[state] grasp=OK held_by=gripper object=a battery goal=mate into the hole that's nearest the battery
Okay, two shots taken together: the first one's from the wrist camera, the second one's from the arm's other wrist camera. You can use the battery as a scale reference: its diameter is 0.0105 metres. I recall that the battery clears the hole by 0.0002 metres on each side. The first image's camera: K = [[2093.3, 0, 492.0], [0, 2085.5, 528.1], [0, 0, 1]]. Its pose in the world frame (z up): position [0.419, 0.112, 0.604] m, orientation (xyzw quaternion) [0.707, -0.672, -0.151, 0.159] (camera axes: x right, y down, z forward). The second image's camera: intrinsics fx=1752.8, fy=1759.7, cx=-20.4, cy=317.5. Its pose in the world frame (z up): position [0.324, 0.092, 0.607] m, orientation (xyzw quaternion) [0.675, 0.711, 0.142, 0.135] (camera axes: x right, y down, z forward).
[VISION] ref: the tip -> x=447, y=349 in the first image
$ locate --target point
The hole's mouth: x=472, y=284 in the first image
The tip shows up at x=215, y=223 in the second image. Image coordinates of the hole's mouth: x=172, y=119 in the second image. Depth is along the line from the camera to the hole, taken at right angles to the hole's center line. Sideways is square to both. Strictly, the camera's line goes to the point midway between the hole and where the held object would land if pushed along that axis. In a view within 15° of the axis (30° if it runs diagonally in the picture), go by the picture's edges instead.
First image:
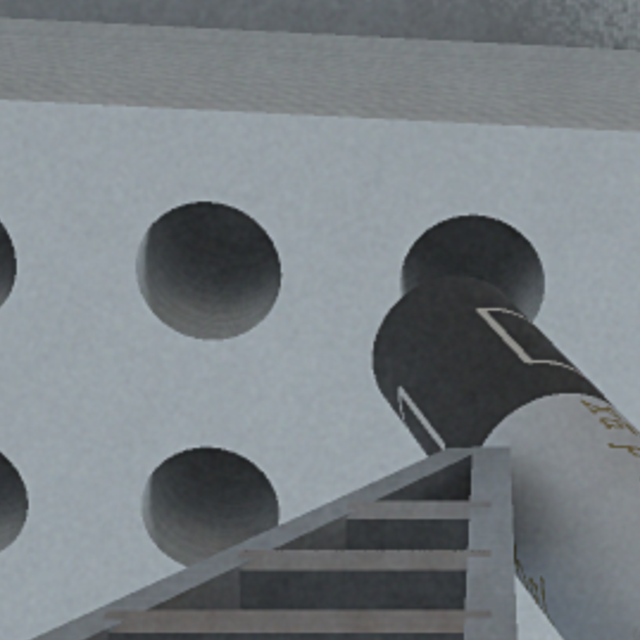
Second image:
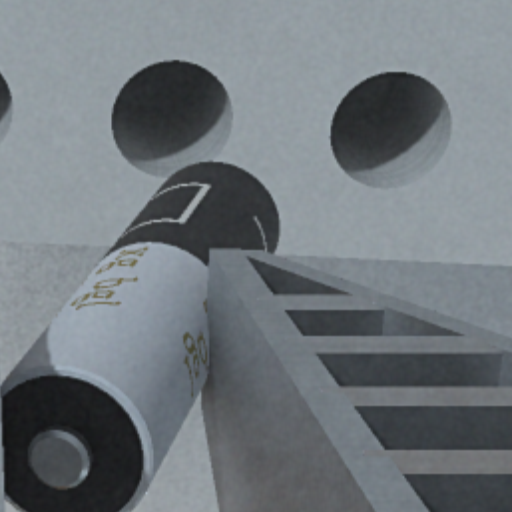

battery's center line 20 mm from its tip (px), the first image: x=550, y=470

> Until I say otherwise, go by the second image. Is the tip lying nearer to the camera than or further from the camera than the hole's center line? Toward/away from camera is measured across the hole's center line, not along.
further

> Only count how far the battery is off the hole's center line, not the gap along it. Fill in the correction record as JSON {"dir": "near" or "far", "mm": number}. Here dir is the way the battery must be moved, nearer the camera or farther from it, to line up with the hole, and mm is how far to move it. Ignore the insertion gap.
{"dir": "near", "mm": 2.9}
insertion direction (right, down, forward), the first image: [0.00, -0.43, 0.90]
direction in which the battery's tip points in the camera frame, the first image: [-0.32, -0.43, 0.85]

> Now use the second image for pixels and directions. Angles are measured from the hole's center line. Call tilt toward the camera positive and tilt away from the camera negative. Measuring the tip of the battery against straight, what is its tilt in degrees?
-8°
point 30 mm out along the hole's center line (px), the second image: x=212, y=233
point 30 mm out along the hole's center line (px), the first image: x=468, y=439
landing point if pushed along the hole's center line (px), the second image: x=187, y=147
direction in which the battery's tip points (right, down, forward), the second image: [0.32, -0.35, 0.88]
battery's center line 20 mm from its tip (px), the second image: x=158, y=309

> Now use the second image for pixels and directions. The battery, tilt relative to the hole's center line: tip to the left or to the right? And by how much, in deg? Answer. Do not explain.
17° right

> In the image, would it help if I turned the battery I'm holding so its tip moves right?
No
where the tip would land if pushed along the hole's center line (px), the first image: x=452, y=252

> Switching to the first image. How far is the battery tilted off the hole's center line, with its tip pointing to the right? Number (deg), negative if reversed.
-19
